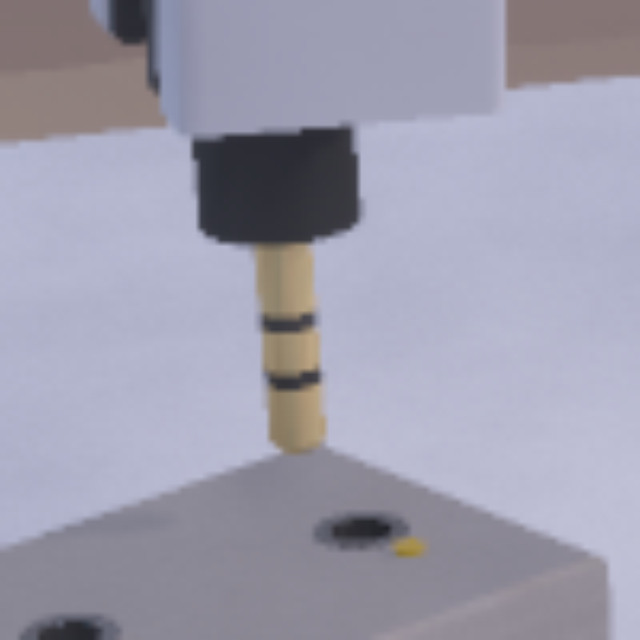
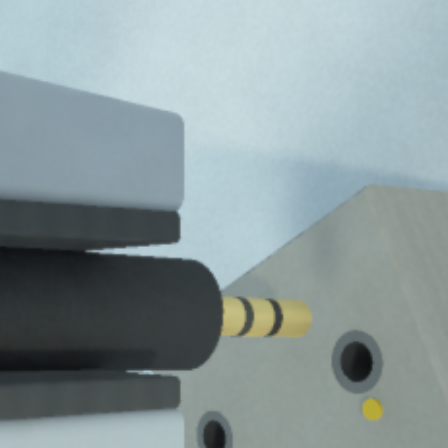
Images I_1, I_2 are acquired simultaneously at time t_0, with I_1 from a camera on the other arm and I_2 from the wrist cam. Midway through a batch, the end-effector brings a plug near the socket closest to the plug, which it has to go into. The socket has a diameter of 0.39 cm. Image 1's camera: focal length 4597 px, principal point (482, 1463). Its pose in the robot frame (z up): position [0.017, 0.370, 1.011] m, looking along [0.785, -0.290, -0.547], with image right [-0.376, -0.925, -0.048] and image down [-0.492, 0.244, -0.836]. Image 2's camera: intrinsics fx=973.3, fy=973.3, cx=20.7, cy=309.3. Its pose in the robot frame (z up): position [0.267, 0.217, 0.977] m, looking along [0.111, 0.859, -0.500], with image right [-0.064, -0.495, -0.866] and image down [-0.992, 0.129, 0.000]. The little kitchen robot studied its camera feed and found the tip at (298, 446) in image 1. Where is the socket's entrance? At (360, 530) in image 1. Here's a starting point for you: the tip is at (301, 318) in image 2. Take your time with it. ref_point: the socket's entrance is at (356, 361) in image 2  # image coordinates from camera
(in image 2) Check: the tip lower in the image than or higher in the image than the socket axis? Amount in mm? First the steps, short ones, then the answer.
Tip at (301, 318), socket at (356, 361)
Gap along the axis ≈ 4.4 mm
Pushed straight in, it lands at (334, 318)
Its miss has a component of 43.8 px toward the top of the picture
Scale that way ≈ 10.48 px/mm
Offset = 43.8 / 10.48 = 4.2 mm
Answer: higher, 4.2 mm
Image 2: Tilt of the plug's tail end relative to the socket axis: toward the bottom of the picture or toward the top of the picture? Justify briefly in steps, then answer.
Tip at (301, 318)
30 mm back along its center line: (27, 309)
If it were straight, that would be at (27, 320)
The difference has a component of 11.2 px toward the top of the picture
At about 12.64 px/mm, that's 11.2 / 12.64 = 0.9 mm
Its tail end leans asin(0.9 / 30) = 2° that way, so its tip points toward the bottom of the picture
Answer: up
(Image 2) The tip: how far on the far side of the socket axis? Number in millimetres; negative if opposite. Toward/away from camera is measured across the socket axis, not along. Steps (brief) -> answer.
Image 2: tip at (301, 318), socket at (356, 361)
Image 1: tip at (298, 446), socket at (360, 530)
Let g be the gap along the axis, d the offset away from image 2's camera, and s the offset downward in image 2
s ≈ -4.2 mm
In image 2 it looks 4.7 mm out along the axis: 0.66 g + 0.75 d + 0.02 s = 4.7
In image 1 it looks 5.3 mm out along the axis: 0.93 g - 0.09 d - 0.36 s = 5.3
Solving: g = 4.3 mm, d = 2.6 mm
Answer: 2.6
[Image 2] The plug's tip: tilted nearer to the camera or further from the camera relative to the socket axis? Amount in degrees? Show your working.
Tip at (301, 318)
30 mm back along its center line: (27, 309)
If it were straight, that would be at (27, 320)
The difference has a component of 0.2 px further from the camera
At about 6.4 px/mm, that's 0.2 / 6.4 = 0.0 mm
Its tail end leans asin(0.0 / 30) = 0° that way
Answer: 0°
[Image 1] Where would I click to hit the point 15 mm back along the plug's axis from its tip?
(279, 205)
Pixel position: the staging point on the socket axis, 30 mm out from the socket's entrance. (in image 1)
(328, 41)
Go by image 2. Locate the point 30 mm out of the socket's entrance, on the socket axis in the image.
(92, 372)
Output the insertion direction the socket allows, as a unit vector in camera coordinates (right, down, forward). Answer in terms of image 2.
[0.87, 0.00, 0.50]
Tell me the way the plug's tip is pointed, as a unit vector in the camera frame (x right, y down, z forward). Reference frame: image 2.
[0.87, 0.03, 0.50]
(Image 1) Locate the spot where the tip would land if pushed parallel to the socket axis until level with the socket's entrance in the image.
(303, 513)
